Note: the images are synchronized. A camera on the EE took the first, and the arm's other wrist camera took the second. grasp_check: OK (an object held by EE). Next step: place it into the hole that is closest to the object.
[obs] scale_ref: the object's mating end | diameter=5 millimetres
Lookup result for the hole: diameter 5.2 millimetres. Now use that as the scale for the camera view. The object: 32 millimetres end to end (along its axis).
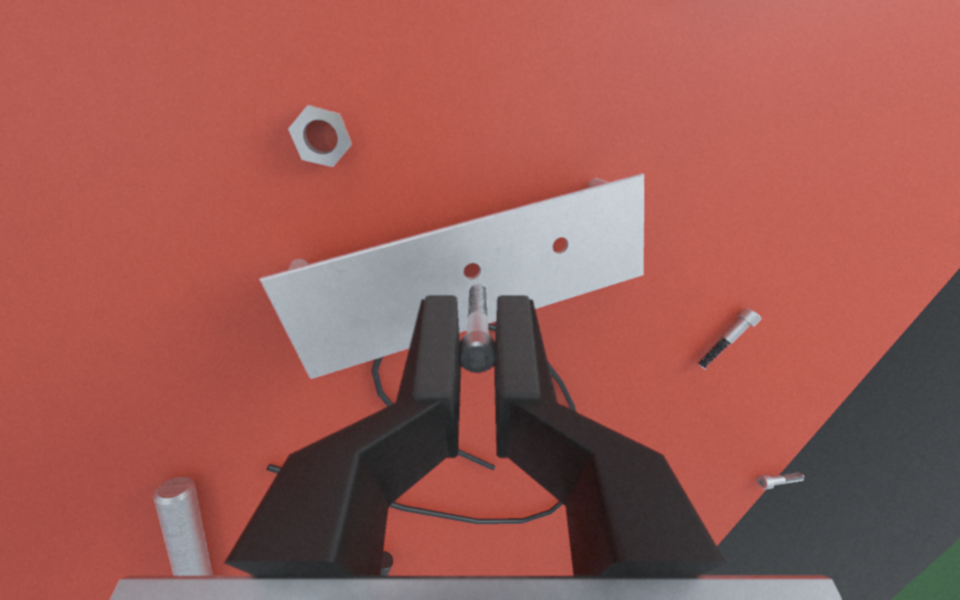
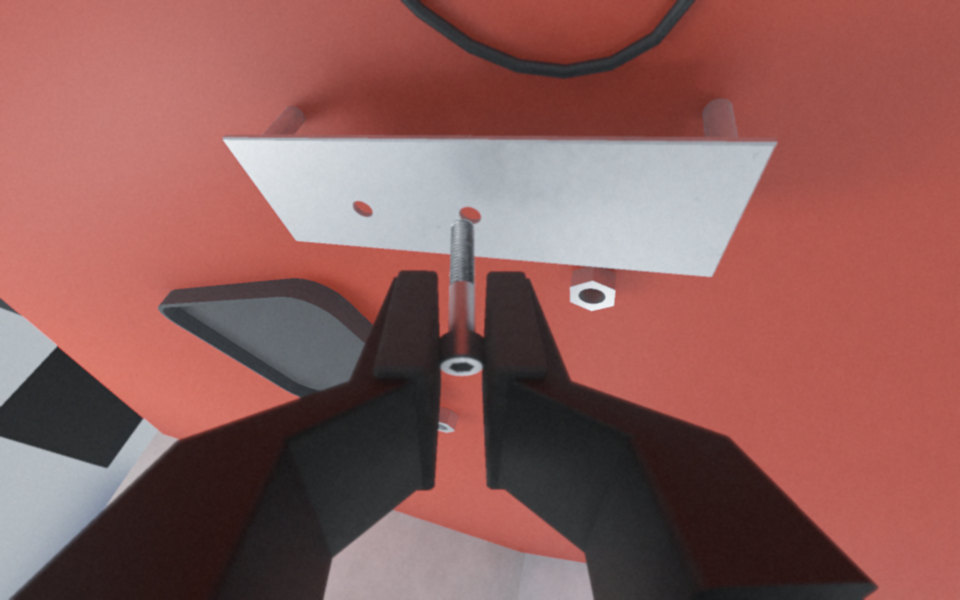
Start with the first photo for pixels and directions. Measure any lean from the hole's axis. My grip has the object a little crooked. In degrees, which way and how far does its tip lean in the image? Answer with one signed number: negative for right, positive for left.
-15°
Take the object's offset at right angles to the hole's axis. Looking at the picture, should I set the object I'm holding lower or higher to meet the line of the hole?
higher
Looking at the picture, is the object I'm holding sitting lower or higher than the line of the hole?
lower
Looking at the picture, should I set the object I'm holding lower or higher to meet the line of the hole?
higher
